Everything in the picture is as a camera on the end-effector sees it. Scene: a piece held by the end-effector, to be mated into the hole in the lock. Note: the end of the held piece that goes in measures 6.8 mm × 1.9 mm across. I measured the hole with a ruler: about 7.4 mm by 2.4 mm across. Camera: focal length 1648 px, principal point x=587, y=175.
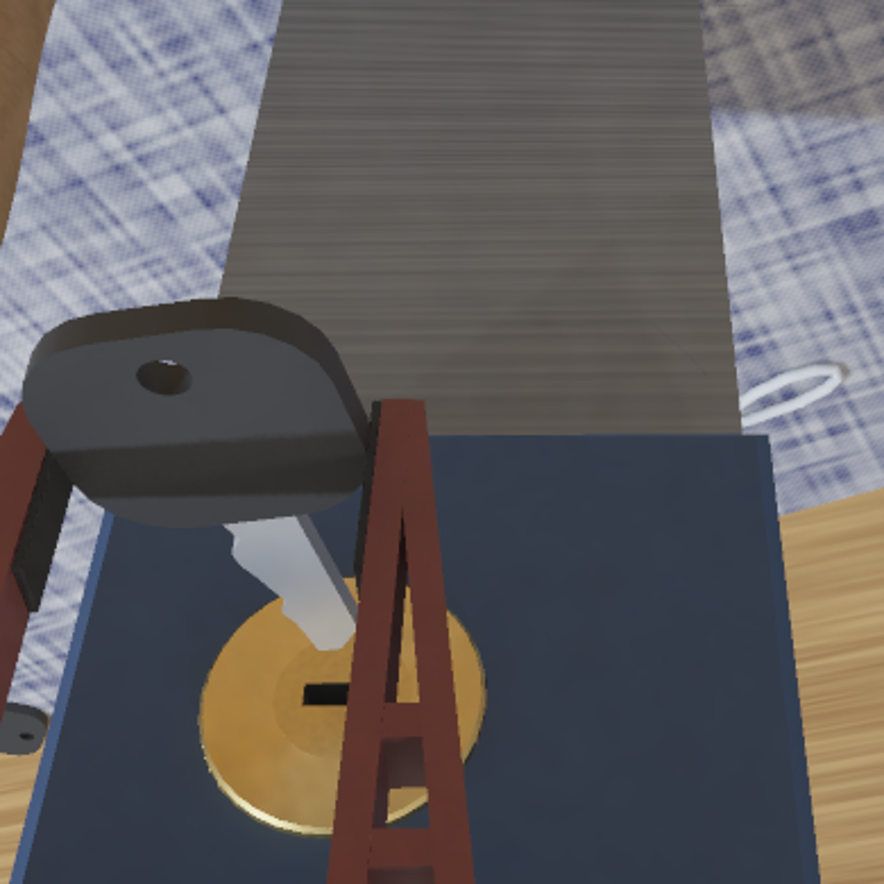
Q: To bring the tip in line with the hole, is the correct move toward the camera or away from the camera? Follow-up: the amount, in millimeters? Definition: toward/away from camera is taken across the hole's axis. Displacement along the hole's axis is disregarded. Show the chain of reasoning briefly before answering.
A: Tip at x=331, y=640, hole at x=342, y=694
Gap along the axis ≈ 10.0 mm
Pushed straight in, it lands at x=342, y=700
Its miss has a component of 5.1 px toward the camera
Scale that way ≈ 9.52 px/mm
Offset = 5.1 / 9.52 = 0.5 mm
Answer: away, 0.5 mm
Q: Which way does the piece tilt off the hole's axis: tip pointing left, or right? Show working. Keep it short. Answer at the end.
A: Tip at x=331, y=640
30 mm back along its center line: x=215, y=442
If it were straight, that would be at x=291, y=422
The difference has a component of 79.0 px left
At about 13.41 px/mm, that's 79.0 / 13.41 = 5.9 mm
Its tail end leans asin(5.9 / 30) = 11° that way, so its tip points right
Answer: right
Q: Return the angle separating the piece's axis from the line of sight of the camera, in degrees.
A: 35 deg
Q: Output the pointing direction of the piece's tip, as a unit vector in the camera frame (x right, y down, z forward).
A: [0.19, 0.70, 0.69]
